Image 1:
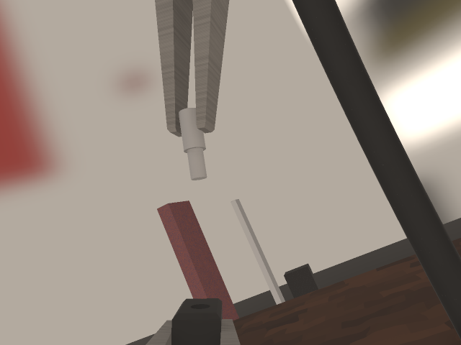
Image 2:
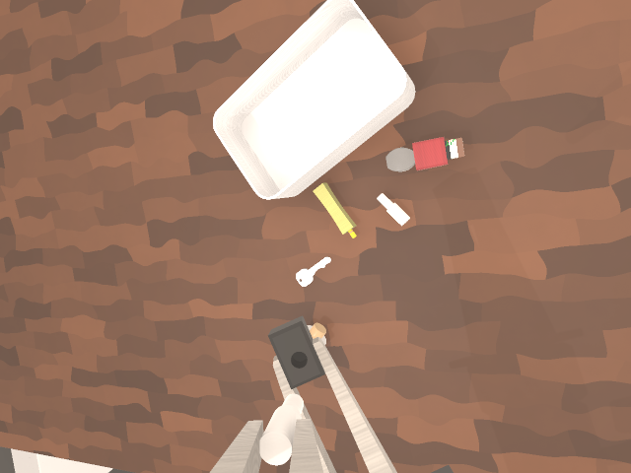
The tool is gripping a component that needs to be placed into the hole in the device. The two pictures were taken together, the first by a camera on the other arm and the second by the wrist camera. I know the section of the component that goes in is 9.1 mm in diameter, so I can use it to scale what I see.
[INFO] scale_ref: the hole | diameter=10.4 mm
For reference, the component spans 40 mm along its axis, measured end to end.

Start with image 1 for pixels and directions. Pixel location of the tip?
[199, 178]
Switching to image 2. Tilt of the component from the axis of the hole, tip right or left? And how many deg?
7.5° right
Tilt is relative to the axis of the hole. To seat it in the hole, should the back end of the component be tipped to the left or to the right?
right
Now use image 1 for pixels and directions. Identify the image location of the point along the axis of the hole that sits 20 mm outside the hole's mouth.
[200, 266]
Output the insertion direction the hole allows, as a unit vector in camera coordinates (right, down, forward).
[0.01, 0.98, -0.18]
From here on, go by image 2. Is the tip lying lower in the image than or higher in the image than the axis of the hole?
lower
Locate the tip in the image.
[294, 403]
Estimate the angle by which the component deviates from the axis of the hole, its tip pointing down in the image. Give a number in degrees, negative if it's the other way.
-3.6
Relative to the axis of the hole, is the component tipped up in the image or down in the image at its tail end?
down
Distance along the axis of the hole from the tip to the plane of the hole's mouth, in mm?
67.8 mm
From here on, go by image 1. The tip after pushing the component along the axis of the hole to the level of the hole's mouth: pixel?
[198, 307]
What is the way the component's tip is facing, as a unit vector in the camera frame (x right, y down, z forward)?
[0.16, 0.97, -0.18]
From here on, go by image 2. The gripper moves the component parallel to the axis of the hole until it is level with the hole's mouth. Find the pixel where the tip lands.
[299, 364]
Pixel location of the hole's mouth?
[299, 359]
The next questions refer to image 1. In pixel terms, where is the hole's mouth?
[200, 306]
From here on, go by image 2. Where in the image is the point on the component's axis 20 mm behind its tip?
[285, 423]
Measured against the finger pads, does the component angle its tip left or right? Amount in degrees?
7.6° right
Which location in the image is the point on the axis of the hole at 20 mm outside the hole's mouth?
[297, 368]
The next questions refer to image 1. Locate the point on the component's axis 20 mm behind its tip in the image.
[194, 144]
